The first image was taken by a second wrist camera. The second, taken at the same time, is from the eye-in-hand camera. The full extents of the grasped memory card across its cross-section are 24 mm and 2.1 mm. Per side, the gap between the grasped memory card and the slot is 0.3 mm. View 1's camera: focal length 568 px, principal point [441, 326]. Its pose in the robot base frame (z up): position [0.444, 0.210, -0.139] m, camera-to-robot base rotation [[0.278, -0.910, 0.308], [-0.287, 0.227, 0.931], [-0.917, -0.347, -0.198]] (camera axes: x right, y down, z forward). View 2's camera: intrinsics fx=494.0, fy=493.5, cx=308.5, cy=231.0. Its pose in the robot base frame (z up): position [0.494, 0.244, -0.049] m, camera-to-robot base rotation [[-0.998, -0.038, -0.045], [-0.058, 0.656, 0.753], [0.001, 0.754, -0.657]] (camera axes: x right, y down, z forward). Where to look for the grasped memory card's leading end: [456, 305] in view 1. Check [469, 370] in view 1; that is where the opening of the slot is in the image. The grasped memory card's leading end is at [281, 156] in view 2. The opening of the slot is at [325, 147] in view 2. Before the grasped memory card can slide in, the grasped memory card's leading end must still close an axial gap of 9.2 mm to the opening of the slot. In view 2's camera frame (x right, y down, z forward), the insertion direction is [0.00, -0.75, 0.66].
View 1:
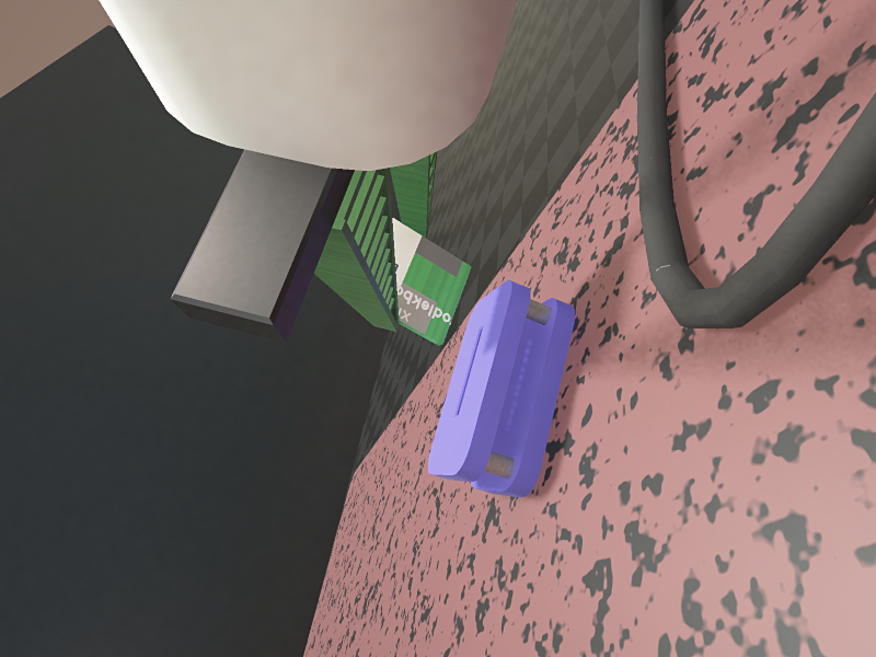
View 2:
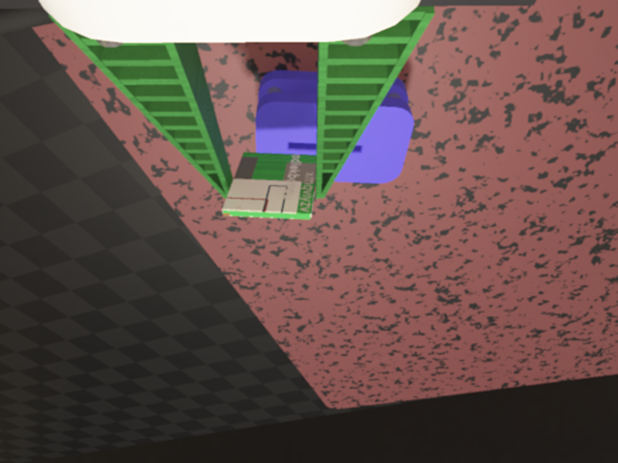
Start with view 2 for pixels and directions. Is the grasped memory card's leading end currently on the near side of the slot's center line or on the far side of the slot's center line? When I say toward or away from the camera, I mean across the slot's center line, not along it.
Near side
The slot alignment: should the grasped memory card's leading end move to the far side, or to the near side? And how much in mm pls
Far side, 4 mm
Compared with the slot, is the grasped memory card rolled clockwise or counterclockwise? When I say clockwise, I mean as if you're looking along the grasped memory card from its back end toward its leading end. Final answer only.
Counterclockwise
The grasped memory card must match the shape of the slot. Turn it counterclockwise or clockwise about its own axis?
Clockwise
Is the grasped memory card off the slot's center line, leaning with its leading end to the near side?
No
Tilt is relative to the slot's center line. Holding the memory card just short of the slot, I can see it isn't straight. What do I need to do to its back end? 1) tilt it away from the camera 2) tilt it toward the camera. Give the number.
1
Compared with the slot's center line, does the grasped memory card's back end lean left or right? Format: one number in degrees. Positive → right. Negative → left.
-5
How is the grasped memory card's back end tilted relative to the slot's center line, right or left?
Left
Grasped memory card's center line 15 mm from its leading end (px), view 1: [408, 277]
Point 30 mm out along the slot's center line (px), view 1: [362, 331]
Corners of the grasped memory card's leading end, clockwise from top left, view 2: [243, 151], [318, 154], [318, 160], [244, 157]
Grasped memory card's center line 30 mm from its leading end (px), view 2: [267, 210]
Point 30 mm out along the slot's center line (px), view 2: [327, 212]
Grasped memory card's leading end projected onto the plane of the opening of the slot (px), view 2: [282, 138]
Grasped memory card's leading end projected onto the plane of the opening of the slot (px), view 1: [487, 317]
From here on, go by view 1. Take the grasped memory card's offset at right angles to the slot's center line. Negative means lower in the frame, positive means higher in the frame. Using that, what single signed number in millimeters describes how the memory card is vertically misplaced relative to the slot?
+15 mm
